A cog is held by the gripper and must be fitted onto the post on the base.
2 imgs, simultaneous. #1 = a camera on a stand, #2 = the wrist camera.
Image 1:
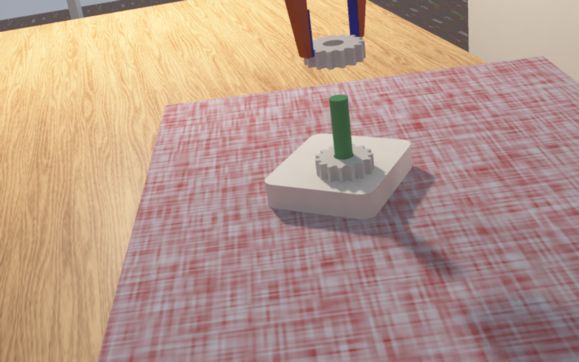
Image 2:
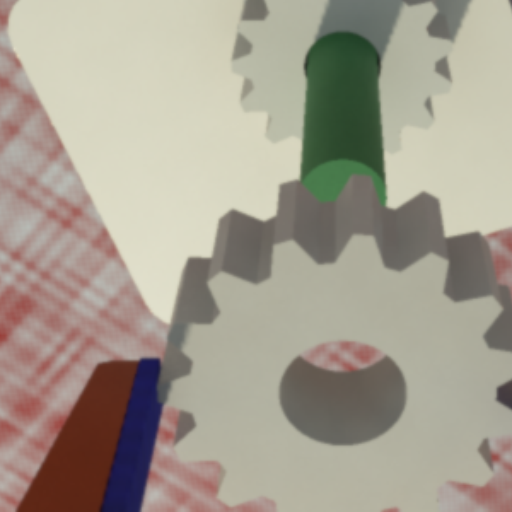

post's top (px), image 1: [338, 97]
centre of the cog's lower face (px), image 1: [334, 60]
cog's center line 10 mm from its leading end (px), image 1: [333, 45]
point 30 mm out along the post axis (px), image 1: [334, 55]
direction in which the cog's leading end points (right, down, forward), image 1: [0.12, 0.90, 0.43]
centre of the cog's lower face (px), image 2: [342, 323]
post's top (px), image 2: [342, 198]
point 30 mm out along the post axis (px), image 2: [342, 340]
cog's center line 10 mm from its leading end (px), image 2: [343, 382]
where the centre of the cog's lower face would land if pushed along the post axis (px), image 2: [342, 198]
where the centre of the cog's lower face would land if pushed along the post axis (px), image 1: [338, 97]
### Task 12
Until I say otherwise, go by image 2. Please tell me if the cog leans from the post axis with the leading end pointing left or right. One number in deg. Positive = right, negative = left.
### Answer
0
